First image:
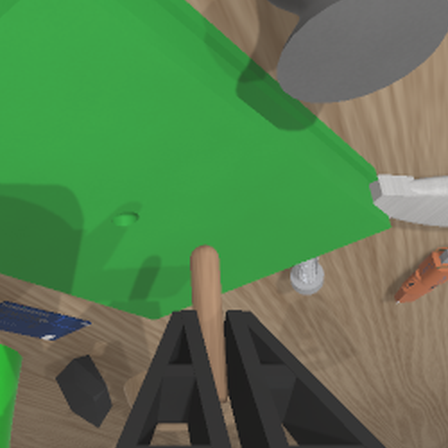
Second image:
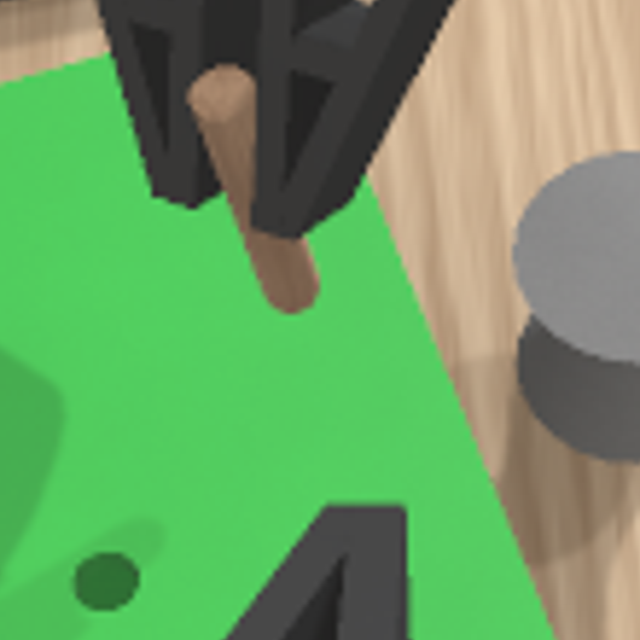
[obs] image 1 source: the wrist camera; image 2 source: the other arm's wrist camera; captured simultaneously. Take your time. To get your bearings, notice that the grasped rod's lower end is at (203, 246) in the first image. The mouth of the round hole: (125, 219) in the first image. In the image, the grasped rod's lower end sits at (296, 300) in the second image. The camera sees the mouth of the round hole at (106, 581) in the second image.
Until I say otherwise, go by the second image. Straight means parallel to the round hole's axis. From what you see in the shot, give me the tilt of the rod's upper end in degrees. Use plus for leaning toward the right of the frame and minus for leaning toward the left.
-5°
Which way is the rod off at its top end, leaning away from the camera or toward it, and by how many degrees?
Away from the camera, 2°
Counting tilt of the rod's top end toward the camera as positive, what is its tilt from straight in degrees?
-2°
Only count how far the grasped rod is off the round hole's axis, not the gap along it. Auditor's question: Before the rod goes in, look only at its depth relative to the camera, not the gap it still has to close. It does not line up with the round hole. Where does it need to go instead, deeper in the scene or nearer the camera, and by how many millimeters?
Nearer the camera, 13.8 mm
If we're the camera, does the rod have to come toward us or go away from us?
toward us
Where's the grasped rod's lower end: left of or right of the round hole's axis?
right
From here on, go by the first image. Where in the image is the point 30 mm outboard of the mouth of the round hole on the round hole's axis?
(140, 325)
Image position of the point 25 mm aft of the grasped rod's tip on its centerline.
(210, 358)
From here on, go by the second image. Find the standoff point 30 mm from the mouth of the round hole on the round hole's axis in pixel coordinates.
(53, 445)
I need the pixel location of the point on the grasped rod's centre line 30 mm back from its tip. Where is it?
(232, 120)
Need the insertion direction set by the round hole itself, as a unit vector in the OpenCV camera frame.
[0.01, 0.43, 0.90]
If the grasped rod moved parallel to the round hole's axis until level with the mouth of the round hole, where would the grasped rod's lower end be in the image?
(316, 414)
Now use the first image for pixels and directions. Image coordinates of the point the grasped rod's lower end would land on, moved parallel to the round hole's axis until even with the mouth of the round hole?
(186, 153)
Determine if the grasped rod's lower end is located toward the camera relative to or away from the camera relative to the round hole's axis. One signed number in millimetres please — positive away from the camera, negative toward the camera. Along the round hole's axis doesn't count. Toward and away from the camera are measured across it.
-25.6
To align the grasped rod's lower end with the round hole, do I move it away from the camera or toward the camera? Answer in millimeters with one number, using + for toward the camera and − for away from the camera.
-25.6
